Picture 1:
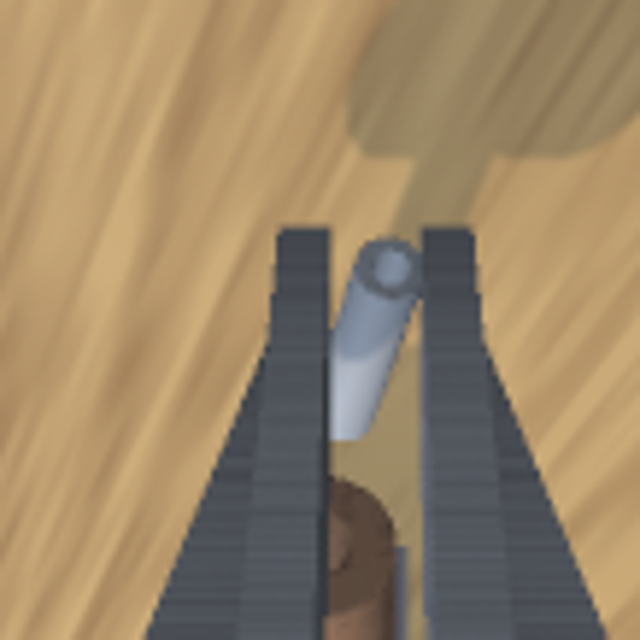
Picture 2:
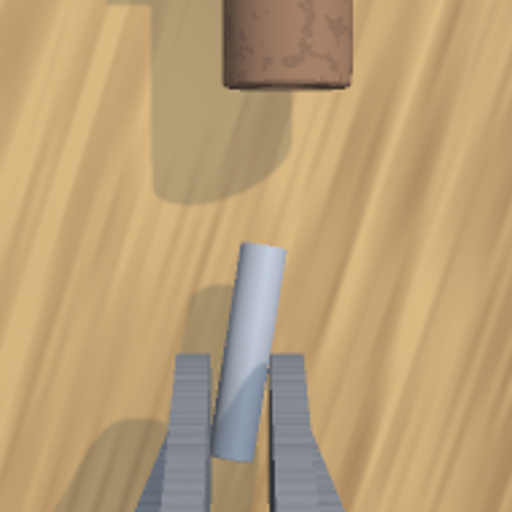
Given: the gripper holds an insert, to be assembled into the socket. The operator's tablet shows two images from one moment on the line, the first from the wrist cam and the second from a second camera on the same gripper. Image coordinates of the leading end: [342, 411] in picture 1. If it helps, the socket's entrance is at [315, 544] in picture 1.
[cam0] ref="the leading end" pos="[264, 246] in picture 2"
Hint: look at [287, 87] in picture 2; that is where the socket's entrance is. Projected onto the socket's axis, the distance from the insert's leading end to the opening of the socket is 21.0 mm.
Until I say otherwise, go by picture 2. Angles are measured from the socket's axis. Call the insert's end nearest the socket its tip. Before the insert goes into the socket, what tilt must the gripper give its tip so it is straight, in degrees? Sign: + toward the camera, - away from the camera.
+6°
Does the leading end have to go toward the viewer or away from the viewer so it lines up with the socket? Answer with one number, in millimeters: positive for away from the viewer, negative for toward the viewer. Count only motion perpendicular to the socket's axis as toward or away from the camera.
-3
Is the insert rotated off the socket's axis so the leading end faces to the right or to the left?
right
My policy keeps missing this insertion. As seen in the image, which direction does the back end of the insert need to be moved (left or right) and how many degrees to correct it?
Right, 9 degrees
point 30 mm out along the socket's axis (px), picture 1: [308, 394]
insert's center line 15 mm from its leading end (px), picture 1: [365, 342]
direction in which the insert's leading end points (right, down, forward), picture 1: [-0.16, 0.49, 0.86]
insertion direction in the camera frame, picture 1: [0.00, 0.57, 0.82]
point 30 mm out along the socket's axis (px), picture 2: [286, 314]
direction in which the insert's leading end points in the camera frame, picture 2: [0.16, -0.99, -0.03]
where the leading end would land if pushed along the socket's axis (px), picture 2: [264, 89]
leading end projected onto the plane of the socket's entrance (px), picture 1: [344, 514]
